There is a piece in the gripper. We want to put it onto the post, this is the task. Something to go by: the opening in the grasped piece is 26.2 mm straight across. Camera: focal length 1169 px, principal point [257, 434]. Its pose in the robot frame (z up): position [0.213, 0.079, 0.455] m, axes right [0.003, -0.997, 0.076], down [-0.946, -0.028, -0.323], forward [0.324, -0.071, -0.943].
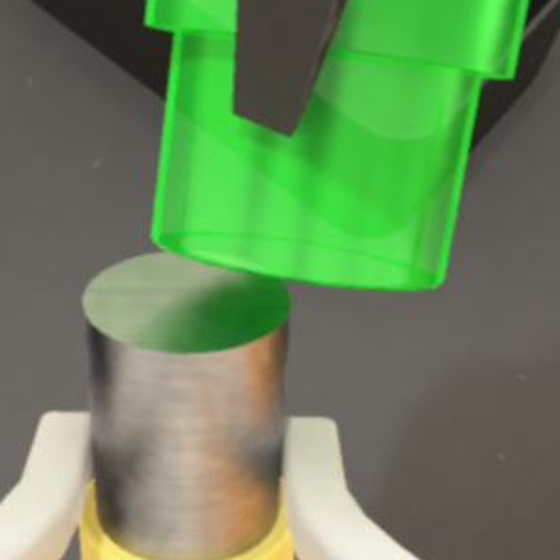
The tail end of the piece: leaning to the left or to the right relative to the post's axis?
right

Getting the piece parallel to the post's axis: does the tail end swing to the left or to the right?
left

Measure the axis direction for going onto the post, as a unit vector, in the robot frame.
[-0.57, -0.03, -0.82]

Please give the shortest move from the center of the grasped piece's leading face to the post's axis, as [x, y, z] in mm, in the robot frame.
[3.3, 12.2, -2.8]

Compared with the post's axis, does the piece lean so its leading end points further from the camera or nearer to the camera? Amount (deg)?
nearer, 19°

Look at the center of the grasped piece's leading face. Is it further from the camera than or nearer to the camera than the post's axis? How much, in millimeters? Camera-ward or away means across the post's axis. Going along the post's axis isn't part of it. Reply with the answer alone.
nearer, 3.8 mm

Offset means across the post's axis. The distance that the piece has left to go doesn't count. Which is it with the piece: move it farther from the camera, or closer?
Move it farther from the camera, 3.8 mm.

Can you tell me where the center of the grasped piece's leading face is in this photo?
[297, 258]

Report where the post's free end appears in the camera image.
[187, 298]

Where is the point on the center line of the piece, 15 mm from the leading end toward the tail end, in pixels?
[318, 119]

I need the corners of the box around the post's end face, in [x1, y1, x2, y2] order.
[82, 251, 290, 353]

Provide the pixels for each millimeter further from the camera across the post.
4.2

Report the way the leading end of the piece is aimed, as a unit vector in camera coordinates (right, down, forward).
[-0.14, 0.95, 0.29]

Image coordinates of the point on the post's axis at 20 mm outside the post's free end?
[186, 134]

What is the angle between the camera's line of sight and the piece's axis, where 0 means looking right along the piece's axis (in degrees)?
82°

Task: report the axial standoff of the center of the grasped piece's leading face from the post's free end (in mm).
7.6 mm

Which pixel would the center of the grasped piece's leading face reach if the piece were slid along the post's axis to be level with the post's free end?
[293, 318]
